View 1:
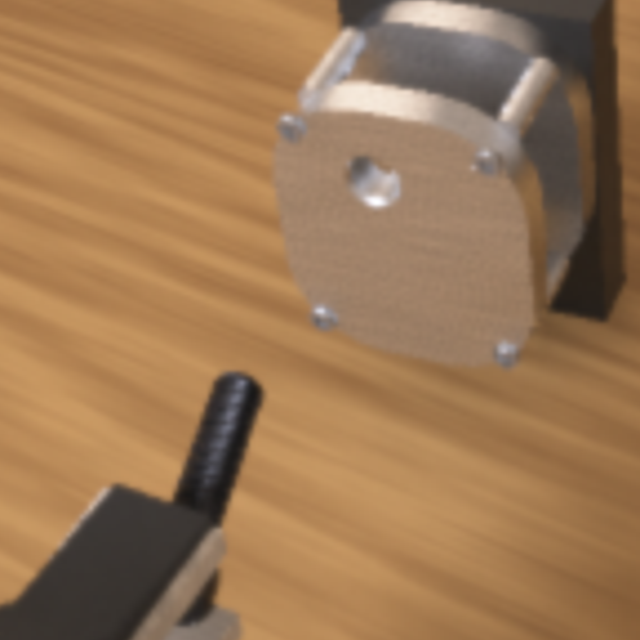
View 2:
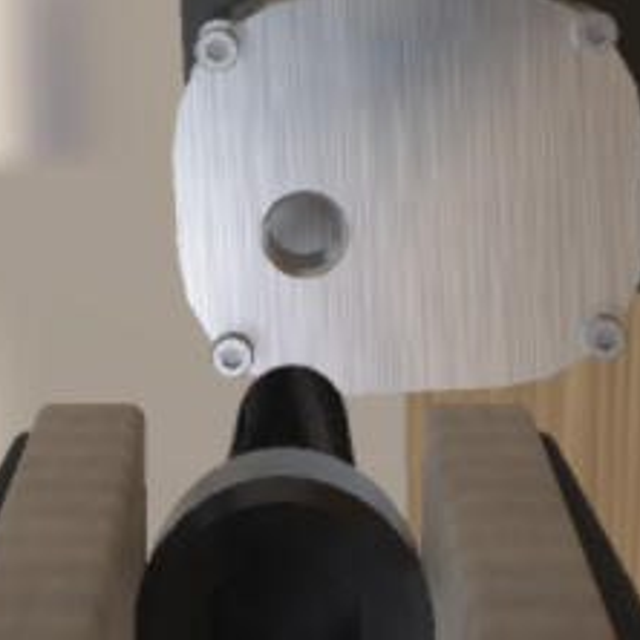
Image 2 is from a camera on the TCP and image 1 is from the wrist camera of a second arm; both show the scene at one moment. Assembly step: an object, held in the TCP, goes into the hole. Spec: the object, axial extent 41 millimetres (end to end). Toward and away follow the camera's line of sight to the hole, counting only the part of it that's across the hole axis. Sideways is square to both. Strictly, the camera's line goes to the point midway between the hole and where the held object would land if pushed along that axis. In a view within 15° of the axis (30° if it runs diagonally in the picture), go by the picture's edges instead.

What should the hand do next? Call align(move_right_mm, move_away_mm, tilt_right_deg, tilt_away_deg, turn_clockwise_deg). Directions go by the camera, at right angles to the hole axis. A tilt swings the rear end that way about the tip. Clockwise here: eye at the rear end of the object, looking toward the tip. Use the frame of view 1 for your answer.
align(0.2, 2.8, -9, 7, 0)
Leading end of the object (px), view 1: (239, 389)
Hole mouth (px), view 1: (372, 181)
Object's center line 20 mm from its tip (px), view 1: (204, 488)
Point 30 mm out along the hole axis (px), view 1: (295, 301)
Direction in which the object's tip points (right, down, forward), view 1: [0.08, -0.73, 0.68]
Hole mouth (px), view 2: (305, 234)
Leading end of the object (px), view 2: (292, 418)
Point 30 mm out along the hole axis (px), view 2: (315, 327)
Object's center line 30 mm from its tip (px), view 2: (286, 554)
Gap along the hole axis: 52 mm
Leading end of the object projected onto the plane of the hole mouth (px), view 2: (282, 224)
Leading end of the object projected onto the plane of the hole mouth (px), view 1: (377, 170)

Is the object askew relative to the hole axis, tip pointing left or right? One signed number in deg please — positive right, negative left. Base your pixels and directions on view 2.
+1
